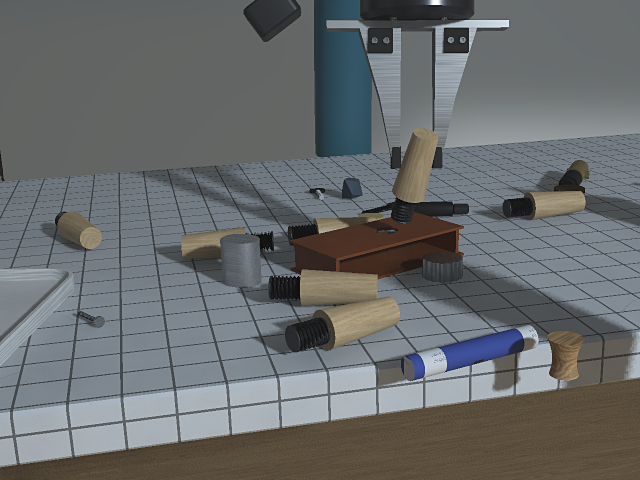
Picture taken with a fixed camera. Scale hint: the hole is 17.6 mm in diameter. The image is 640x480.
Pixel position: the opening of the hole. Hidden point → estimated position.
(386, 230)

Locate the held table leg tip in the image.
(400, 218)

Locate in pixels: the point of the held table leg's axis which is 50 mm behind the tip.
(418, 158)

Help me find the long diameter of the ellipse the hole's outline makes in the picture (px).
24 px

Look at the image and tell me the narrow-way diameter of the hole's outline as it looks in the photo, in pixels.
7 px

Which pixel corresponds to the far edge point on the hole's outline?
(386, 227)

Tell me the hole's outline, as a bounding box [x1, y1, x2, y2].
[374, 227, 398, 233]

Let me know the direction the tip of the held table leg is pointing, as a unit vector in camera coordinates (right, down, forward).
[-0.20, 0.82, 0.54]

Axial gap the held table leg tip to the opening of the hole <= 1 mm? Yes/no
no

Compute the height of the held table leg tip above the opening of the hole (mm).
11 mm

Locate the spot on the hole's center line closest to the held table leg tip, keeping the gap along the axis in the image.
(386, 215)

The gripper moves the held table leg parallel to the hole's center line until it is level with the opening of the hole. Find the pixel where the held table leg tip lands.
(401, 233)

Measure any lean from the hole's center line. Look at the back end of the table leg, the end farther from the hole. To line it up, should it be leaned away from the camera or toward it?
Away

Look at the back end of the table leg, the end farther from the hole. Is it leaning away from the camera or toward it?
Toward it

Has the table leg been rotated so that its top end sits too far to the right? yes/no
yes

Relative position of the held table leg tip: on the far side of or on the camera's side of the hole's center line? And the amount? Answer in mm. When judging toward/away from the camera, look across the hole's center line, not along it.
Hard to tell from this view: probably between 12 mm to the camera's side and 0 mm. I'd look again from closer, or from another side.
